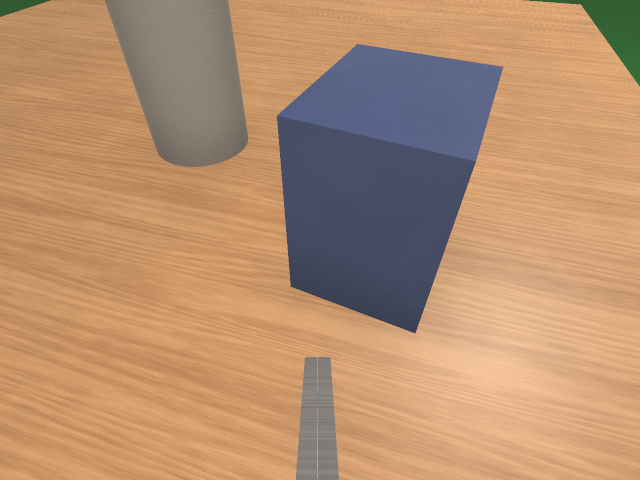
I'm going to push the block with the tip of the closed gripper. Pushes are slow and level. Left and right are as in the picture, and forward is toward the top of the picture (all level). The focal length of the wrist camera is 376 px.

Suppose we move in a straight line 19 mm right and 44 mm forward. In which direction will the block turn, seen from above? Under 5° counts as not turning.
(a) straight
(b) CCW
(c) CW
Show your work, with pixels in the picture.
The push goes from (317, 369) to (356, 284).
In the picture, it goes mostly up.
The center of mass is at (386, 187). Projected to the push's height, it's at (377, 245).
The push's line passes through the center of mass.
Pushing up, through the center of mass, slides it with almost no turn.
Answer: a

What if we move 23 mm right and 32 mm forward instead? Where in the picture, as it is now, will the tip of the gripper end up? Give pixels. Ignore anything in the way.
(367, 304)

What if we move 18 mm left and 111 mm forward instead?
(289, 196)

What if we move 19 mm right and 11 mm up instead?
(367, 356)

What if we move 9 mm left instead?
(295, 369)
